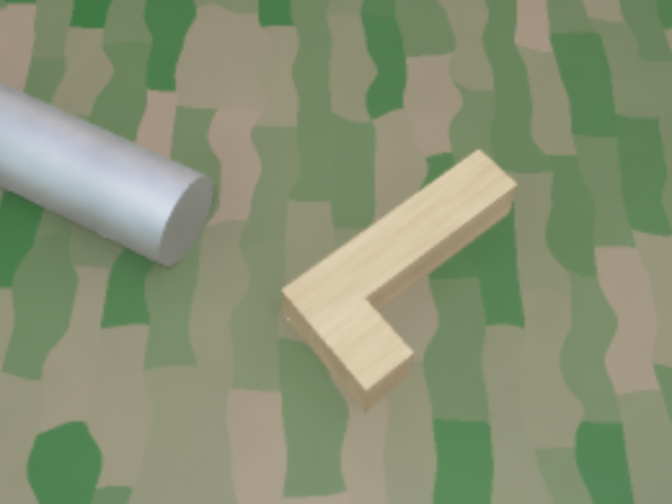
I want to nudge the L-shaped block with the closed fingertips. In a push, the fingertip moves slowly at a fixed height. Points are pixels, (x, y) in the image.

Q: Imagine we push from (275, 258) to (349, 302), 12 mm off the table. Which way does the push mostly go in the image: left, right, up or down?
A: right

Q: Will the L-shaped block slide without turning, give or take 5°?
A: No.
